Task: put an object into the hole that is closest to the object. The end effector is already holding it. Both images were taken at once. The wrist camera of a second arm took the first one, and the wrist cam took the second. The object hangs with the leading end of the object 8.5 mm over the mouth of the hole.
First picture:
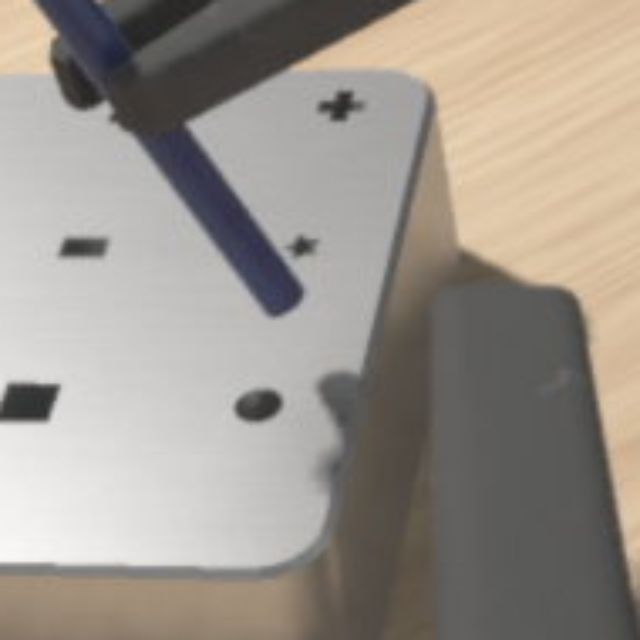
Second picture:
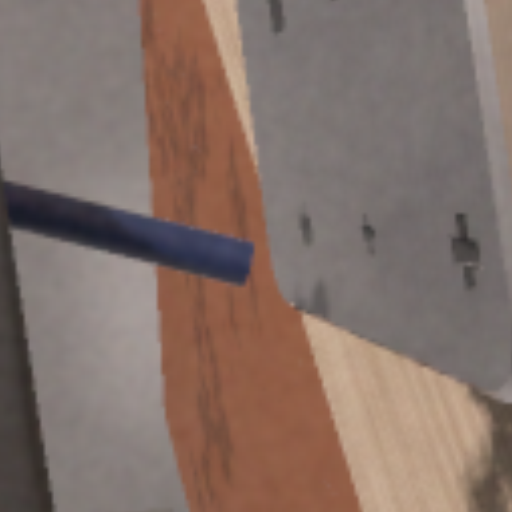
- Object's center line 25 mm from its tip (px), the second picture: (27, 208)
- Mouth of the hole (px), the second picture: (305, 227)
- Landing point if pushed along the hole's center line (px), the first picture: (297, 358)
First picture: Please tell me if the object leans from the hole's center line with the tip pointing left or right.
Right
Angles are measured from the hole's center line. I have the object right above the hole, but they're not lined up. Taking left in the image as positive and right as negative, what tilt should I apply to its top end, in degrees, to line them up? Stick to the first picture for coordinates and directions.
-20°
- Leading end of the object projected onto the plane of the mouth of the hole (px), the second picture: (325, 255)
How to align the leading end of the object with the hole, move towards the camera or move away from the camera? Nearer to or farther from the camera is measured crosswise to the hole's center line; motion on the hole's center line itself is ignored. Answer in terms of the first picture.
Towards
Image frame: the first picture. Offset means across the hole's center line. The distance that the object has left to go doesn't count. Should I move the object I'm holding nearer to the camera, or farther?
I should move it nearer.
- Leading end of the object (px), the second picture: (247, 264)
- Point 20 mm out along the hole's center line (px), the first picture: (225, 264)
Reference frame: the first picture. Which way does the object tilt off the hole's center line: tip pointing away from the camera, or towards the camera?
Towards
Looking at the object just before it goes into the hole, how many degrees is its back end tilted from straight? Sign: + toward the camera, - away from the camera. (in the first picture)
-6°
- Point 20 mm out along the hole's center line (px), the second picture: (133, 246)
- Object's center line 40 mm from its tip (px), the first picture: (81, 23)
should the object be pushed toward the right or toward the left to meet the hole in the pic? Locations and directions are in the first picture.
toward the left
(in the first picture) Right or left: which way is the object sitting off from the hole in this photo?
right
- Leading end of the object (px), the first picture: (284, 300)
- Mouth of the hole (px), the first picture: (258, 405)
